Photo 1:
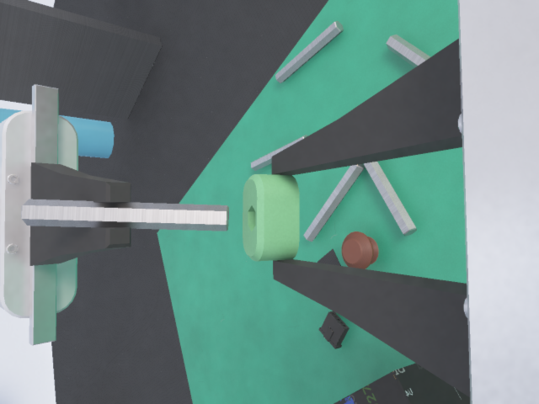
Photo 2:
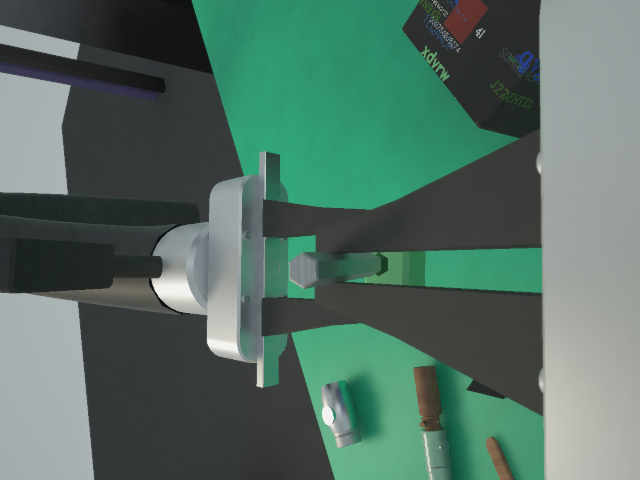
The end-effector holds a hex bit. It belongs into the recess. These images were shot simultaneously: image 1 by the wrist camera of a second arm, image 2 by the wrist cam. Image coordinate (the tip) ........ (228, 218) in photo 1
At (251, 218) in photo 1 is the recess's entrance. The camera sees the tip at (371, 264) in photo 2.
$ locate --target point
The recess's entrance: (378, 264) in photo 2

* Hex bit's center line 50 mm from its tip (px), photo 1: (90, 214)
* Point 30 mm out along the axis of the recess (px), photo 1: (170, 219)
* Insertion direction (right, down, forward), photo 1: [0.93, 0.01, 0.37]
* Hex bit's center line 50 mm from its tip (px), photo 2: (330, 268)
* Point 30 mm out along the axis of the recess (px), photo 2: (335, 263)
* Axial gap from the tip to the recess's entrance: 9 mm
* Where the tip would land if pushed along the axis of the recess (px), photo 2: (382, 264)
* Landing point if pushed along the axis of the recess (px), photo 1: (250, 218)
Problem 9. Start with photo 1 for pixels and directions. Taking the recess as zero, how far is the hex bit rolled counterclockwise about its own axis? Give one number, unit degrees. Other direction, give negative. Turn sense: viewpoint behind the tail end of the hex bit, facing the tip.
3
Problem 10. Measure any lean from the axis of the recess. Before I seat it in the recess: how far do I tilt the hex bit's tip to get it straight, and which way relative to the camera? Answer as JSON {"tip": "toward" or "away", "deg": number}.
{"tip": "away", "deg": 18}
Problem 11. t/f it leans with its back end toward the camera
false
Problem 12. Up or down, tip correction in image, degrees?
Up 2°
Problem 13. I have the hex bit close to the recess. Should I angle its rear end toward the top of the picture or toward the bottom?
Bottom
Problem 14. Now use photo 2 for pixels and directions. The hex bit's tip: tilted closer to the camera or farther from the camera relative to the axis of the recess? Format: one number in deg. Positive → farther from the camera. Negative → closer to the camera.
18
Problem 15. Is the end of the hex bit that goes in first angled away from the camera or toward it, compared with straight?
away
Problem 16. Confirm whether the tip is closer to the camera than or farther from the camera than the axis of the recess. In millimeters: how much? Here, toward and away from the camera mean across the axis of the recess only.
Closer, 2 mm
